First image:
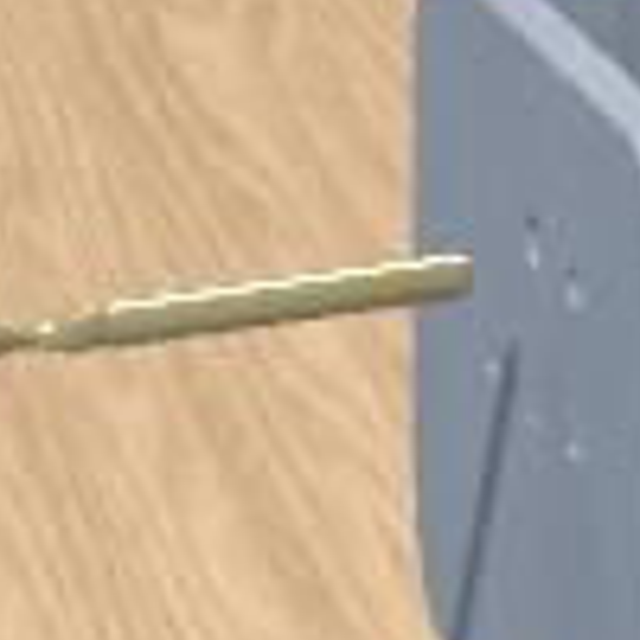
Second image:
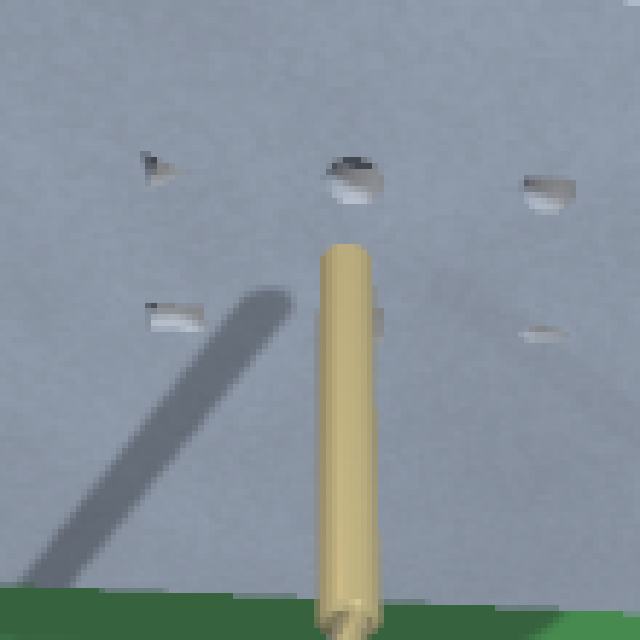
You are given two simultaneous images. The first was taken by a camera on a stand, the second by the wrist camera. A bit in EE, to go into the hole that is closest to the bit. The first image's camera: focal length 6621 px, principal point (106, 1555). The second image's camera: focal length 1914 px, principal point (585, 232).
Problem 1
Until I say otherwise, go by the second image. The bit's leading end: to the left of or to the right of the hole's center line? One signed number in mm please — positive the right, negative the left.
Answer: 0.4

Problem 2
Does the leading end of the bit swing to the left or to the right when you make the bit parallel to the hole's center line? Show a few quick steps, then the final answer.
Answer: Leading end at (346, 260)
20 mm back along its center line: (348, 536)
If it were straight, that would be at (298, 527)
The difference has a component of 51.0 px to the right
At about 20.84 px/mm, that's 51.0 / 20.84 = 2.4 mm
Its tail end leans asin(2.4 / 20) = 7° that way, so its leading end points to the left
Answer: Right

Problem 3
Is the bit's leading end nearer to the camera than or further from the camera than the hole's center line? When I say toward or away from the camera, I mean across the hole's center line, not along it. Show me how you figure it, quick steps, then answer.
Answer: The second image: leading end at (346, 260), hole at (354, 181)
The first image: leading end at (464, 274), hole at (532, 239)
Let g be the gap along the axis, d the offset away from the second image's camera, and s the offset to the right in the second image
s ≈ 0.4 mm
In the second image it looks 4.5 mm out along the axis: 0.62 g + 0.78 d = 4.5
In the first image it looks 4.7 mm out along the axis: 0.97 g + 0.1 d - 0.21 s = 4.7
Solving: g = 4.7 mm, d = 2.0 mm
Answer: Further
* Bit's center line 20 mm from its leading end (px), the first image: (180, 315)
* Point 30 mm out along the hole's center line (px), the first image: (91, 273)
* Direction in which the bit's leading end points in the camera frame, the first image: [0.95, -0.18, 0.25]
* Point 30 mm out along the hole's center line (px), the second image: (279, 584)
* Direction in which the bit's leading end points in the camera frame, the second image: [-0.10, -0.66, 0.75]
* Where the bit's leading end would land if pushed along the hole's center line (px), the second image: (355, 208)
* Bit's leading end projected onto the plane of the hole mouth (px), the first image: (532, 269)

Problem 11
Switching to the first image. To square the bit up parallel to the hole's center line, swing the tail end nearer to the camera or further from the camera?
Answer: Further

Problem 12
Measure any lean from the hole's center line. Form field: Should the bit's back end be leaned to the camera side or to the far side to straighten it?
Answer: The back end should be leaned 6° to the far side.
